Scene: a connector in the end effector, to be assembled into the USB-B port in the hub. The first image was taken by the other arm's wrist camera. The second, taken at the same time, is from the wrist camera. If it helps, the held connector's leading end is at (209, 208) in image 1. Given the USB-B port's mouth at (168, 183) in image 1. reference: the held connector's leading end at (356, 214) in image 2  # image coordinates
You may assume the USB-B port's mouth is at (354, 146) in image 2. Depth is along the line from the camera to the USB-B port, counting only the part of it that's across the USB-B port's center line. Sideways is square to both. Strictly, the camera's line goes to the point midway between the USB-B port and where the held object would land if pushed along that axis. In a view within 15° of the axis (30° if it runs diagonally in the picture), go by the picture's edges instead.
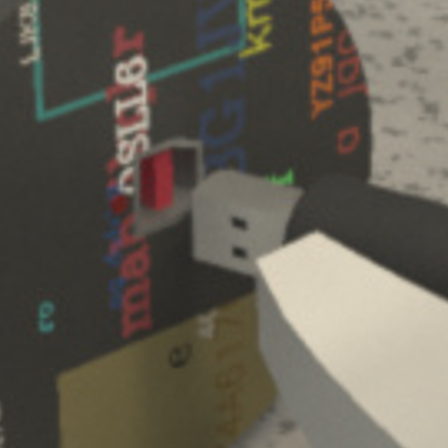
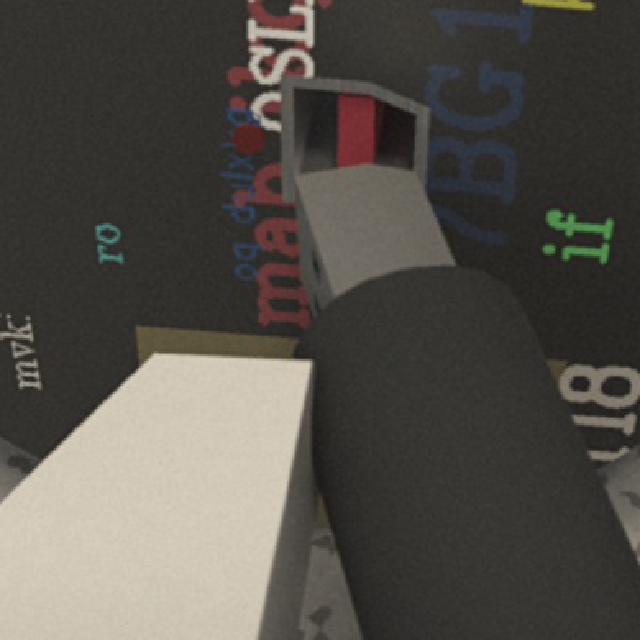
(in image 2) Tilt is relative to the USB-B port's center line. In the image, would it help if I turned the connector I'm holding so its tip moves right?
Yes

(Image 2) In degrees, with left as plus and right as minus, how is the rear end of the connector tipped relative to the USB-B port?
-19.7°

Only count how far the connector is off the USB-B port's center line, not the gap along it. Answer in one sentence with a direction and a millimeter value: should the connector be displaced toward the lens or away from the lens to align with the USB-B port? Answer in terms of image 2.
It should be displaced 1 mm toward the lens.

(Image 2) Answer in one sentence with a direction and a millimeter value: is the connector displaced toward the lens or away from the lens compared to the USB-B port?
It is displaced 1 mm away from the lens.

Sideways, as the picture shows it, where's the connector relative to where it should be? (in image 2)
Too far right

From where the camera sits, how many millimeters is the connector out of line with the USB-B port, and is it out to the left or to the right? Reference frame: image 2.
1 mm, to the right

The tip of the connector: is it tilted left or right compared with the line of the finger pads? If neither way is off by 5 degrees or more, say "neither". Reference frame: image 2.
left

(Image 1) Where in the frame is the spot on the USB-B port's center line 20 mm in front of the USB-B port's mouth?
(293, 255)

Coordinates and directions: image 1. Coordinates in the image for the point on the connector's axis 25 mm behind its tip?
(423, 269)

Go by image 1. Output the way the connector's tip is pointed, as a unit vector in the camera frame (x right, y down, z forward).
[-0.91, -0.25, 0.32]

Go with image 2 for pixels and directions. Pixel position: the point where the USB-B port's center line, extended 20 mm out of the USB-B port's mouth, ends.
(311, 371)

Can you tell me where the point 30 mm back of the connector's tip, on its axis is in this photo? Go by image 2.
(505, 617)

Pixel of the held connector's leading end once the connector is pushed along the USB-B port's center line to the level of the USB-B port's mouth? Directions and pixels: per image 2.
(366, 156)

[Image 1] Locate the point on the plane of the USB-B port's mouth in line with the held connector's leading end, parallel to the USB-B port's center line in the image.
(174, 187)

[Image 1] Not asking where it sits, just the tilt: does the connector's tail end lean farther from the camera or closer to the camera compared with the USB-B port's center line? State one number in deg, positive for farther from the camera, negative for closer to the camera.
+15.4
